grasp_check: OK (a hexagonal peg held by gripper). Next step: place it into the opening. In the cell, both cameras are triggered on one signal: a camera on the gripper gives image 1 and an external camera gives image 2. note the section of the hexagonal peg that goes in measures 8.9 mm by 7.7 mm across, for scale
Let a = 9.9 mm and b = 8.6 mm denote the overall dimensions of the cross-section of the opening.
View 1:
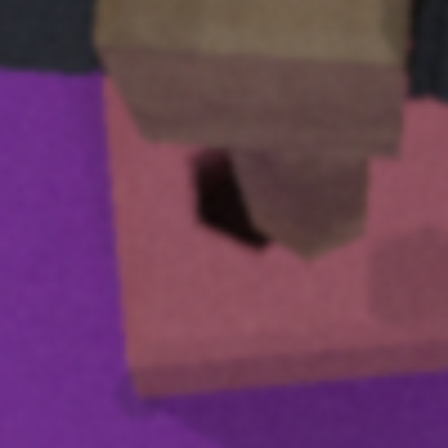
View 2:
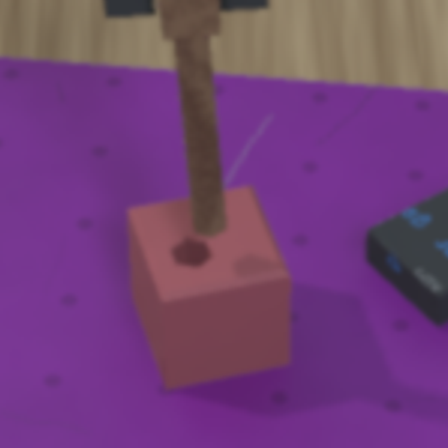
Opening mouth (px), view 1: [253, 183]
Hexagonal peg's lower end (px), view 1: [312, 199]
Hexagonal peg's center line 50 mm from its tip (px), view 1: [289, 68]
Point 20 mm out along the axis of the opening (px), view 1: [257, 140]
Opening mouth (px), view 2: [191, 251]
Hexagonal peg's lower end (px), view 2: [209, 224]
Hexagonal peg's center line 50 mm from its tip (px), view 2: [193, 59]
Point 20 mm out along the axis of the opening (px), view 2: [190, 189]
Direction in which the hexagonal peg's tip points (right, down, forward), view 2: [0.01, 0.63, 0.78]
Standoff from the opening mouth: 11 mm
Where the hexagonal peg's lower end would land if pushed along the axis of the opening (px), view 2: [210, 257]
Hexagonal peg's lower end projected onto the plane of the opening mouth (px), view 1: [307, 219]
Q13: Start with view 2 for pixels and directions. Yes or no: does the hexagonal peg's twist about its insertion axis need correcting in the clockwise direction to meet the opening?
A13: No
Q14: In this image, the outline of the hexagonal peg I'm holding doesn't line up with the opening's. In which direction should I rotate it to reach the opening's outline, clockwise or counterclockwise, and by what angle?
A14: Counterclockwise, 10°.
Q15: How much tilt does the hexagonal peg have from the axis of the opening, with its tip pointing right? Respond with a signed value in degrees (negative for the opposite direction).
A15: 3
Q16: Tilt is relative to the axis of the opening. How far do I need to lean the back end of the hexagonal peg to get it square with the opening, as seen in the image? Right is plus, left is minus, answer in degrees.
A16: 3°
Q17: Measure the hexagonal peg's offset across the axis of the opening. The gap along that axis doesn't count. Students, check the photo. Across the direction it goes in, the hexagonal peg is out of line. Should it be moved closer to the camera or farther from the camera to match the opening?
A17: Farther
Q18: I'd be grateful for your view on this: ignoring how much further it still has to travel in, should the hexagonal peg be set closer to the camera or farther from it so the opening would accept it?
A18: farther
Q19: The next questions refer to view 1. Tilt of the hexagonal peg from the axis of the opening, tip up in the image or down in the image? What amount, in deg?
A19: 0°
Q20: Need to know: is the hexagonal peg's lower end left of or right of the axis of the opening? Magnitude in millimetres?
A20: Right, 4 mm
